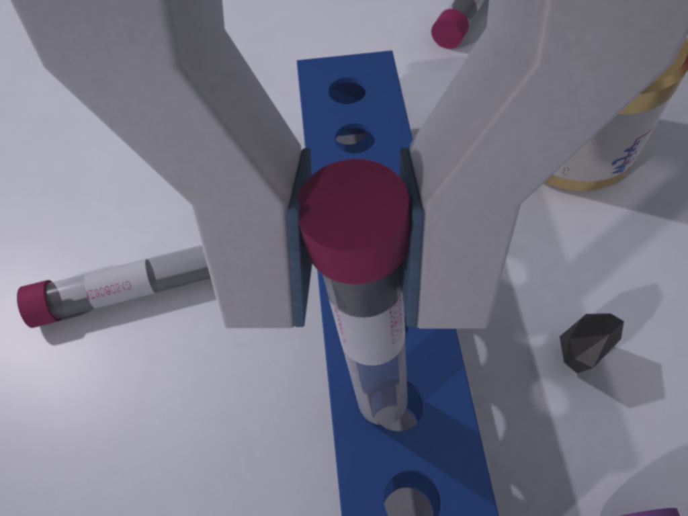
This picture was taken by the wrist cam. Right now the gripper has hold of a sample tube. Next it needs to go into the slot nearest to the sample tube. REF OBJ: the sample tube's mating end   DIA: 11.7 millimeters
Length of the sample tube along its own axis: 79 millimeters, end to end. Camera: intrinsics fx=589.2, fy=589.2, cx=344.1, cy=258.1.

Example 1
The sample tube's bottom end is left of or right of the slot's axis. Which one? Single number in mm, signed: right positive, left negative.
-3.5

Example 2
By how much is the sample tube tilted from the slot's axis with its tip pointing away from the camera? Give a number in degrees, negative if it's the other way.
1
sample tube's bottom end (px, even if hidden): (382, 401)
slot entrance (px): (397, 404)
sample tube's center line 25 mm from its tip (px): (376, 363)
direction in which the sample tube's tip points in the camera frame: [0.10, 0.52, 0.85]
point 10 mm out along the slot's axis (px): (399, 390)
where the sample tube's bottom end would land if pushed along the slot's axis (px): (382, 403)
